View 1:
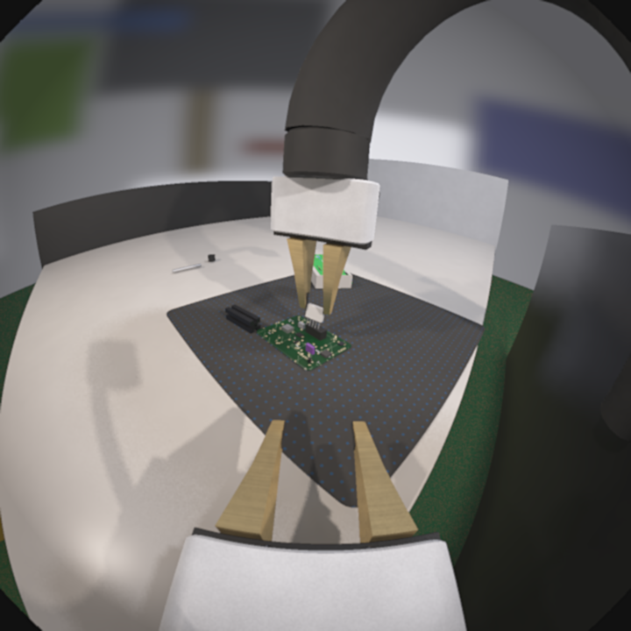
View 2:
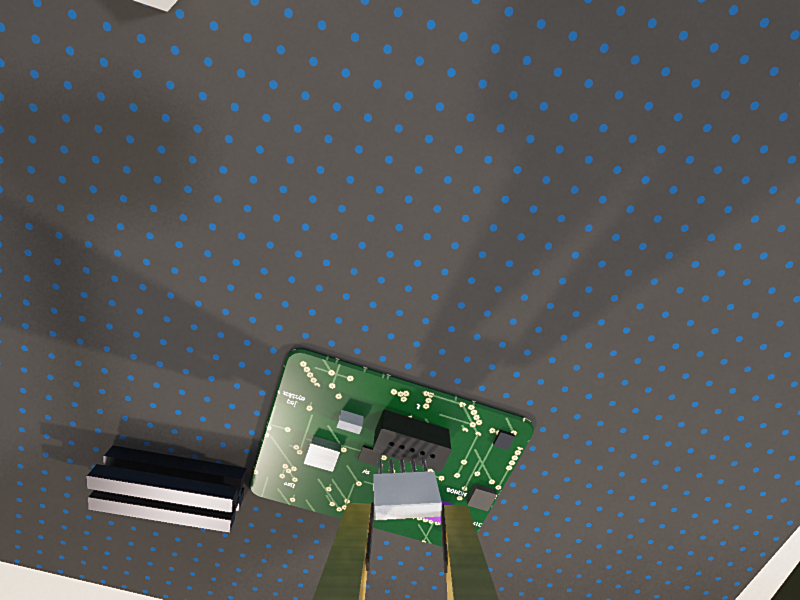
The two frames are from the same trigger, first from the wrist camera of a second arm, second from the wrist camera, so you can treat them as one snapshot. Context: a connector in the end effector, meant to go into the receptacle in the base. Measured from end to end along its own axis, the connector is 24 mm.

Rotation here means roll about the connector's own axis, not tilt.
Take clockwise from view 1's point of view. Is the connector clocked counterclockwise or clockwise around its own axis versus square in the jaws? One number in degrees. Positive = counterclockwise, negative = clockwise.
0.3

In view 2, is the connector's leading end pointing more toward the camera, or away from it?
Away

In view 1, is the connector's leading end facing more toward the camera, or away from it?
Away

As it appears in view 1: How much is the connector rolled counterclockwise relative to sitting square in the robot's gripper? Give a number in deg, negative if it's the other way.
0.3
